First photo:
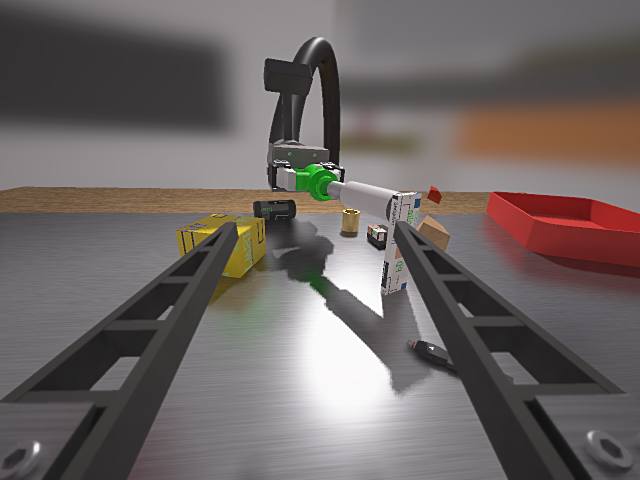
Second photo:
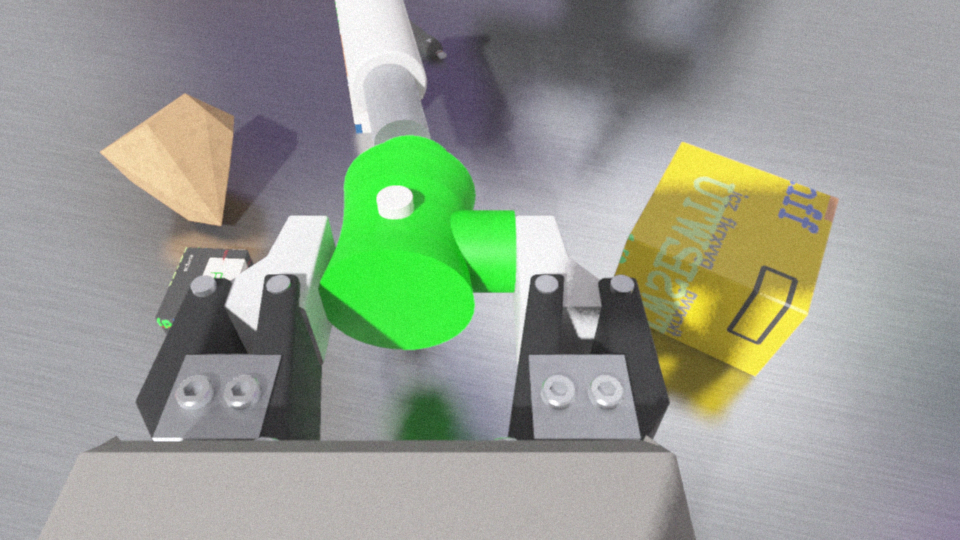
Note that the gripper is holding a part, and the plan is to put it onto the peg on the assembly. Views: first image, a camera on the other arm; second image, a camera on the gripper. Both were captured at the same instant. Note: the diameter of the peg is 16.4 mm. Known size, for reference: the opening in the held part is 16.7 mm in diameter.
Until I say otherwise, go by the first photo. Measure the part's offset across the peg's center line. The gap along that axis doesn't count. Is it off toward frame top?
No
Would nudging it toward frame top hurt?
No
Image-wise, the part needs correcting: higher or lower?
Higher
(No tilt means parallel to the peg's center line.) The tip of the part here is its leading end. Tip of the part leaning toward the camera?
Yes
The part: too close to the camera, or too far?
Too close
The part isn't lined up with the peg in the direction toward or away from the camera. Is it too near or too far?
Too near
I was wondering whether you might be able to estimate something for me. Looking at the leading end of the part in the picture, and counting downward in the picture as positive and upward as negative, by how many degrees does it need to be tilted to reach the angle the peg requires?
-8°
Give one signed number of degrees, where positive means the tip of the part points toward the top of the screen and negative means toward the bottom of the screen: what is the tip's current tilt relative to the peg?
-8
